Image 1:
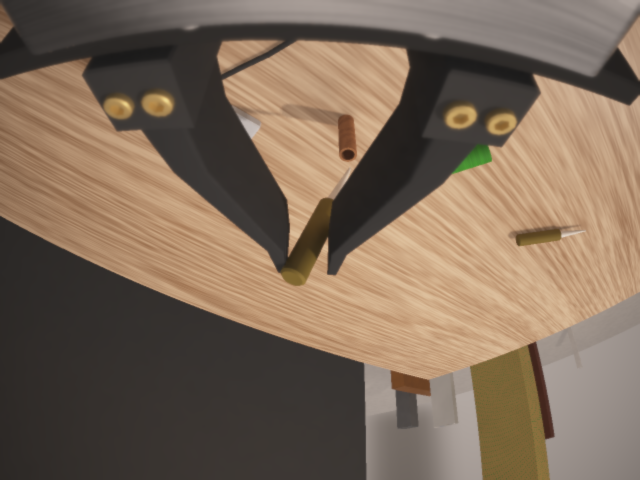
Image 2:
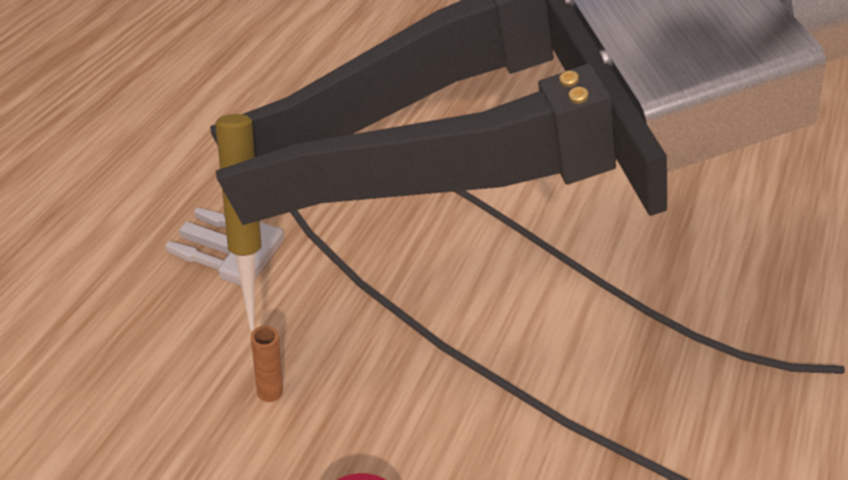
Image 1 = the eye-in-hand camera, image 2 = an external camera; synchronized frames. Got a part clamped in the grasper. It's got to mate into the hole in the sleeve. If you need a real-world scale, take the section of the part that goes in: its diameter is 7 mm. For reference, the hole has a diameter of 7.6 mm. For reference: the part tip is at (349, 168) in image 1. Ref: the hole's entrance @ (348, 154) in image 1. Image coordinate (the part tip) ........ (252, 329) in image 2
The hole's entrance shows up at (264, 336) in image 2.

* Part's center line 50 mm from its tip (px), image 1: (317, 229)
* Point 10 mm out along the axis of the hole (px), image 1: (348, 166)
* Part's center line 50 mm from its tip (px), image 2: (240, 202)
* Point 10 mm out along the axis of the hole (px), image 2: (262, 319)
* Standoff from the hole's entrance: 6.7 mm
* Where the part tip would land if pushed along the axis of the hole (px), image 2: (253, 340)
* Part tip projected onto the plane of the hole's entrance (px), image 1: (349, 160)
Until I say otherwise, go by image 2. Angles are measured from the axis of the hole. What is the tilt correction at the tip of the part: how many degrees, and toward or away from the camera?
19.7° away from the camera
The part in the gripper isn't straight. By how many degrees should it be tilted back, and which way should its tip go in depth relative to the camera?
19.7°, tip away from the camera
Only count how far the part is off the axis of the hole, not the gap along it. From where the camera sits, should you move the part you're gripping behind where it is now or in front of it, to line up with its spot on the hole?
Behind
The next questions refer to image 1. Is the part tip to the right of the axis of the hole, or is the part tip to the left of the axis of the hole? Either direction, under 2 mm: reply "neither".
neither
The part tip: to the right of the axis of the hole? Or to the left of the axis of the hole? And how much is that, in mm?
Right, 0.6 mm
